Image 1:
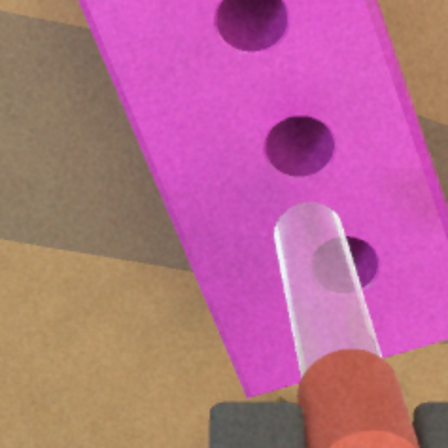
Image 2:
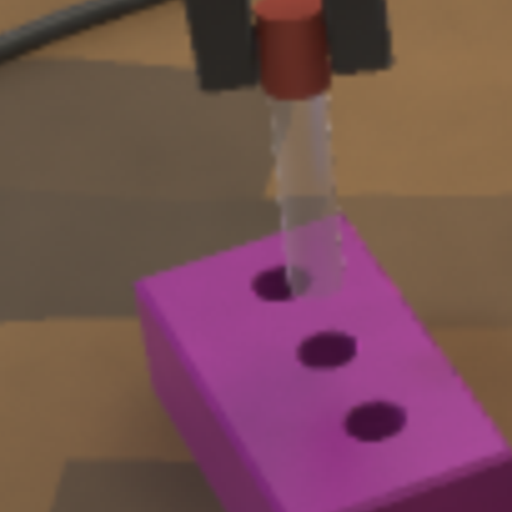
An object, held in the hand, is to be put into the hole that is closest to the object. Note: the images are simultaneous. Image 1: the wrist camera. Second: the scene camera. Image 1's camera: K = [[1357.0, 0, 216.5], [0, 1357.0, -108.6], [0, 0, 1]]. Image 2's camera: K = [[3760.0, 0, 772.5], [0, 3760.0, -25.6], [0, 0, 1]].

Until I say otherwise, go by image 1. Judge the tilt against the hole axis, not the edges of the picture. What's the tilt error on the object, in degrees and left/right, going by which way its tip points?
3.2° left

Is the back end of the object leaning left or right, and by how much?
Right, 3.2°

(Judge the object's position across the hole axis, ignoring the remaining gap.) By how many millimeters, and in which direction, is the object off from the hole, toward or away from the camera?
3 mm away from the camera

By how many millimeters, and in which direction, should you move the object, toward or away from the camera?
3 mm toward the camera

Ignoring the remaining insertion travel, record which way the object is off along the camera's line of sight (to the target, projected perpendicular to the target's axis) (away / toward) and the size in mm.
Away, 3 mm

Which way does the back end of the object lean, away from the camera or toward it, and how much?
Toward the camera, 6.1 degrees.

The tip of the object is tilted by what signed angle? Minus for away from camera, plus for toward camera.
-6.1°
